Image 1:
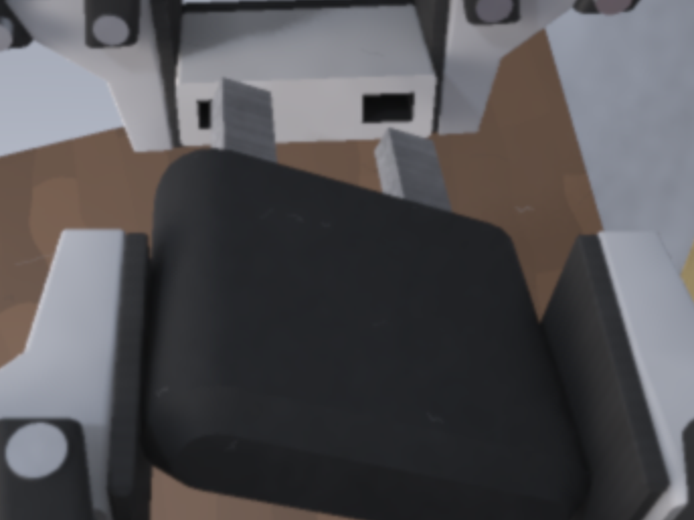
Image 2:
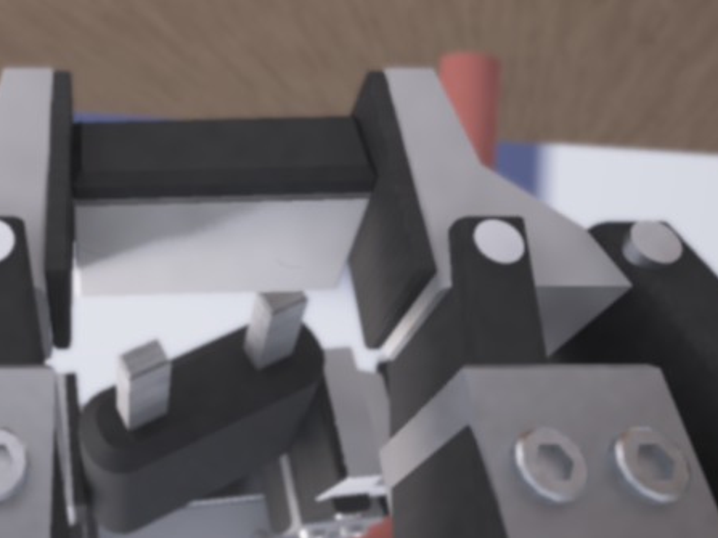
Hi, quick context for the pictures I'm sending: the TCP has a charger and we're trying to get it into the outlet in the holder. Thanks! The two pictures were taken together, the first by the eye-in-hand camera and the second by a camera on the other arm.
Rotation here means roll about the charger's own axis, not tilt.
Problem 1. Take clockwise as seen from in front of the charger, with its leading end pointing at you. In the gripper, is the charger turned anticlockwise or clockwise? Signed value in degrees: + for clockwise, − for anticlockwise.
-19
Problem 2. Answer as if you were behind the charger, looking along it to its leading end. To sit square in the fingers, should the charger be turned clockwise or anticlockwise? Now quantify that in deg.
Anticlockwise, 19 degrees
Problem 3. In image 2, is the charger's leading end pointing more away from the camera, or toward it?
Toward
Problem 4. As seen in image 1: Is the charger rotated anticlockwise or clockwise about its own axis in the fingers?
Clockwise
